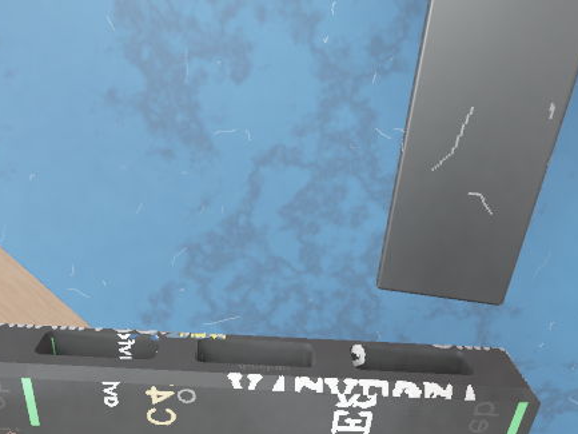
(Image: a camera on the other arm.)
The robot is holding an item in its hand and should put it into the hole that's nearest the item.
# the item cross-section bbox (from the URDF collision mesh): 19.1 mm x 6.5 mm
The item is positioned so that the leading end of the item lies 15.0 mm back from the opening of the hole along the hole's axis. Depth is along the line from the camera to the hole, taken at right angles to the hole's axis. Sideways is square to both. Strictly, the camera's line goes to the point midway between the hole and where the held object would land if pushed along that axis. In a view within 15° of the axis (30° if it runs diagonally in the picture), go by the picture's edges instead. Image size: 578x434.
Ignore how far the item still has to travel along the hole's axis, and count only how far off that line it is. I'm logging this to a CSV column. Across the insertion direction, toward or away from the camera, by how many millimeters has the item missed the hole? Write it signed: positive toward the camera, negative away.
3
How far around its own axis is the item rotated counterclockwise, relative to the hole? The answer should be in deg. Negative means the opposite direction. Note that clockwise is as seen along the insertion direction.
-12.7
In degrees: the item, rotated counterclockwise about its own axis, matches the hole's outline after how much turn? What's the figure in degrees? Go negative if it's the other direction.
+12.7
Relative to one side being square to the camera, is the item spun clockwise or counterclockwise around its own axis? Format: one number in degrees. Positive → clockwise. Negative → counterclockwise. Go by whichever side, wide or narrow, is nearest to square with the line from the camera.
-6.6
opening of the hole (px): [410, 359]
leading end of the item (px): [437, 290]
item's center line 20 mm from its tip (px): [471, 155]
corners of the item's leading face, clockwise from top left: [380, 275], [495, 291], [498, 305], [378, 289]
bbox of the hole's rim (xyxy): [348, 344, 477, 375]
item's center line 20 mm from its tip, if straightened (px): [471, 155]
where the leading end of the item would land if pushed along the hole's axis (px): [416, 370]
